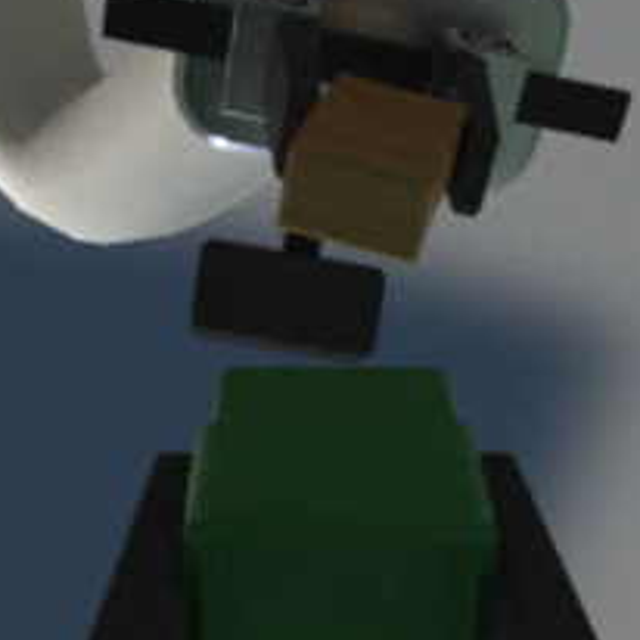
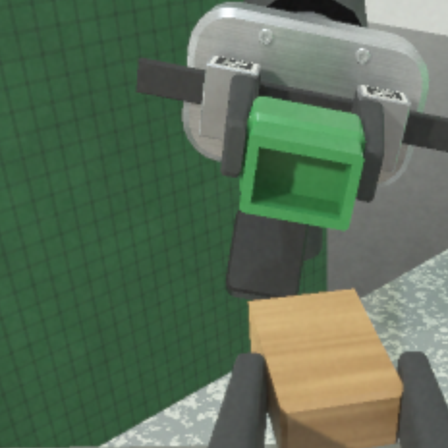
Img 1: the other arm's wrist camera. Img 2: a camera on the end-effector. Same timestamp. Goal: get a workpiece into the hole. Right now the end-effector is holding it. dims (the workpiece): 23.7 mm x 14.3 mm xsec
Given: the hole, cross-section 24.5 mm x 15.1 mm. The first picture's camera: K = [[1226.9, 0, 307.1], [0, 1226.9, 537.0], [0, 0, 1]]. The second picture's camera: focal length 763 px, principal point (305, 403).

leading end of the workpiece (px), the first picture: (351, 208)
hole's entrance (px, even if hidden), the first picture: (332, 436)
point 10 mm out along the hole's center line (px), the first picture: (331, 402)
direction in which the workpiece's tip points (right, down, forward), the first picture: [-0.24, 0.60, -0.76]
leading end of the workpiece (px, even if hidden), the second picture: (301, 319)
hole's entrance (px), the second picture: (300, 184)
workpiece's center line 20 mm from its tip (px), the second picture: (321, 372)
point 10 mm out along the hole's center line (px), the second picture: (299, 196)
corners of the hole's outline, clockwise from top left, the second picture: (258, 146), (352, 164), (340, 219), (250, 203)
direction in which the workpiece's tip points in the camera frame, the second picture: [-0.22, -0.63, 0.74]
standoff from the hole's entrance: 45.0 mm
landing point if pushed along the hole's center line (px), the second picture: (302, 245)
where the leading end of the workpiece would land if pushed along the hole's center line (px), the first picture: (362, 321)

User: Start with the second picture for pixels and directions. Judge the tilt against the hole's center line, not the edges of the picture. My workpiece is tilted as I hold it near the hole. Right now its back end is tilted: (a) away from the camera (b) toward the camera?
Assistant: a

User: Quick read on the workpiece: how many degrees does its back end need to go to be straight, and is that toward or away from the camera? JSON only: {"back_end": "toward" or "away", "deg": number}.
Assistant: {"back_end": "toward", "deg": 7}

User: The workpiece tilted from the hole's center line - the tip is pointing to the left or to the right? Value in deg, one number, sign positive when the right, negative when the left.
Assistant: -13

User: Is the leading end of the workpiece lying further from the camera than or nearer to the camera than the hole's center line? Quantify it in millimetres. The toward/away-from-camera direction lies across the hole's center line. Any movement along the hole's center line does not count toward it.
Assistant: 16.9 mm further

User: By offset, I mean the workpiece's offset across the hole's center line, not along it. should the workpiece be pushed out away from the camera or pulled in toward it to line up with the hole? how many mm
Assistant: pulled in toward the camera, 16.9 mm

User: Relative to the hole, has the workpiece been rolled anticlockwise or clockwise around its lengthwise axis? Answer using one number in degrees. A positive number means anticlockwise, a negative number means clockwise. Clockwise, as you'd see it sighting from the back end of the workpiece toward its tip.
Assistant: 11

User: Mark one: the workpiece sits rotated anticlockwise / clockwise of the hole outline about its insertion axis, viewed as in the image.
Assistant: anticlockwise

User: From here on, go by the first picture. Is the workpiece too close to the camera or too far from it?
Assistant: Too close

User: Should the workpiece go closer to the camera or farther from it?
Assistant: Farther
